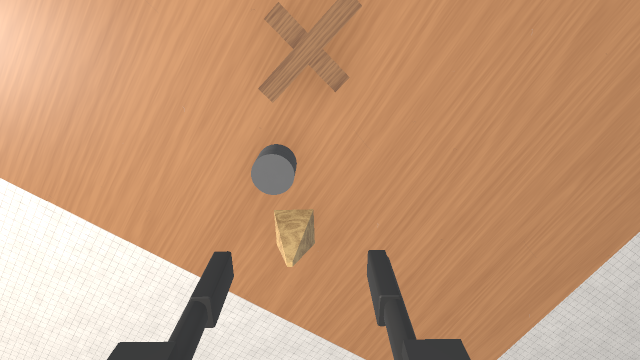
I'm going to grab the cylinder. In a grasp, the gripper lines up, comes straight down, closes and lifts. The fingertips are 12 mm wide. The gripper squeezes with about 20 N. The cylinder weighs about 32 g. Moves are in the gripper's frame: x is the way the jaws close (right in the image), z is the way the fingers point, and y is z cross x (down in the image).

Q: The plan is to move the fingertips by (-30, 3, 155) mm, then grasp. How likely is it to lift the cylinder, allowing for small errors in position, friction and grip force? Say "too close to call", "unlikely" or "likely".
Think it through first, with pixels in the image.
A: Open fingertips: (240, 168) and (311, 167)
Their height above the table: 13 mm
Way in: clear.
The fingers overlap it by 20 mm from their tips.
Width at the pads: 36 mm
Once gripped, the pads press on it head-on.
Weight: about 32 g
Center of mass: (275, 168), 1 mm horizontally from the middle of where it's gripped
The pads can hold that.
Answer: likely

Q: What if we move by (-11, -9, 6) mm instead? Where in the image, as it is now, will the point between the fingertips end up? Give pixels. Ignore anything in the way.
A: (277, 240)

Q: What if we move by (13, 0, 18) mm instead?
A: (326, 243)

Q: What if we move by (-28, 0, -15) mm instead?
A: (236, 283)

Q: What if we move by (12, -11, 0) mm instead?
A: (324, 244)

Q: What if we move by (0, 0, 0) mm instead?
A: (300, 263)

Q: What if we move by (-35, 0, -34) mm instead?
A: (206, 315)

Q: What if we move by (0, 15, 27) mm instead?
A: (303, 257)

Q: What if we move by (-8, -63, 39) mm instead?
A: (284, 119)
